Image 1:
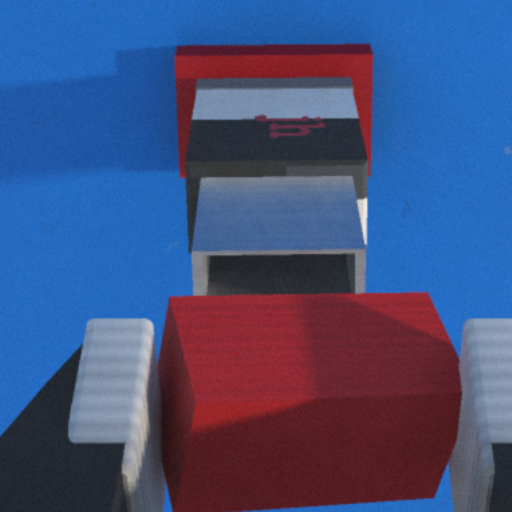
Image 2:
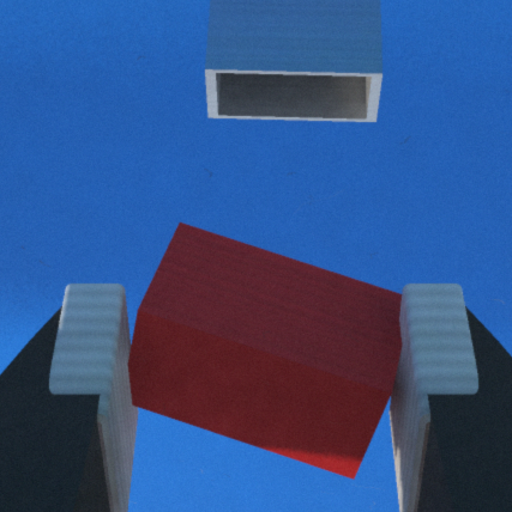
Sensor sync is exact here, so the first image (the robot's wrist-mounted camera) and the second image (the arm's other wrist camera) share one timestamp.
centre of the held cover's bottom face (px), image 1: x=287, y=347
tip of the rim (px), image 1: x=279, y=285
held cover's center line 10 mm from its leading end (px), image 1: x=313, y=422
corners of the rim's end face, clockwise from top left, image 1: x=191, y=251, x=365, y=249, x=364, y=319, x=194, y=321
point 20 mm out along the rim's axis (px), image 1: x=281, y=367
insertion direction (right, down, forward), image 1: [-0.03, -0.40, 0.92]
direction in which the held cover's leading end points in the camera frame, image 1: [-0.24, -0.64, 0.73]
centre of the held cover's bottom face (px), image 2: x=282, y=303
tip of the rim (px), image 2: x=292, y=96
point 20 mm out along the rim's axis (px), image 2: x=289, y=242
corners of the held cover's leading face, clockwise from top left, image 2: x=180, y=220, x=413, y=295, x=377, y=382, x=161, y=311
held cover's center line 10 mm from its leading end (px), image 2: x=259, y=369
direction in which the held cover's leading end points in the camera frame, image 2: [0.24, -0.63, 0.74]
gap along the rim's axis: 25 mm
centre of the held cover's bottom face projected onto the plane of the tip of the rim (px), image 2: x=287, y=121
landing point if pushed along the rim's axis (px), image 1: x=284, y=247

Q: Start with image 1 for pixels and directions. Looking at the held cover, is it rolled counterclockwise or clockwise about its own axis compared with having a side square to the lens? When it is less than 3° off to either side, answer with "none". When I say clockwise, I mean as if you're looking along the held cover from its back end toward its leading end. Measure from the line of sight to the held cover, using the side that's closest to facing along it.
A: clockwise

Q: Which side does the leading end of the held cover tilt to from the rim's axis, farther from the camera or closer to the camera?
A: closer

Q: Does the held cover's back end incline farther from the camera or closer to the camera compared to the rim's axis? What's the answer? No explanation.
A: farther

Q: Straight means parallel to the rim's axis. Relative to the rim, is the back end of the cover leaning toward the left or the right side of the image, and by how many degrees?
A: Toward the right side, 12 degrees

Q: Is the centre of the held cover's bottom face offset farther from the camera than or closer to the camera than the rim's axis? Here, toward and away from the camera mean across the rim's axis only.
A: closer

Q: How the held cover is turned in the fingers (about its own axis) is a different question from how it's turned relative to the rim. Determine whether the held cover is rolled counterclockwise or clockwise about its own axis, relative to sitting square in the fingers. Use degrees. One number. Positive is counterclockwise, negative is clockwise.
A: -12

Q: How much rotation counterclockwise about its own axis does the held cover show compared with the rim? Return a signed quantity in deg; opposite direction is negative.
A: -9

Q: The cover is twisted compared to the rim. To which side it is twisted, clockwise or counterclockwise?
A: Clockwise

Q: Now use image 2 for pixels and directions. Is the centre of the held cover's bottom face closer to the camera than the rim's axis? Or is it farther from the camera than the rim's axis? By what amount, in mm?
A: farther, 5 mm

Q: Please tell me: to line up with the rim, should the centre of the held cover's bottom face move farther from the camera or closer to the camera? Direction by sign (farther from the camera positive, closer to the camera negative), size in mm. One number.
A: -5

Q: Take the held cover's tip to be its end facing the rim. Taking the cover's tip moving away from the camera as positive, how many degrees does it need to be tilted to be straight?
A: -17°

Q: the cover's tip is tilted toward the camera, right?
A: no
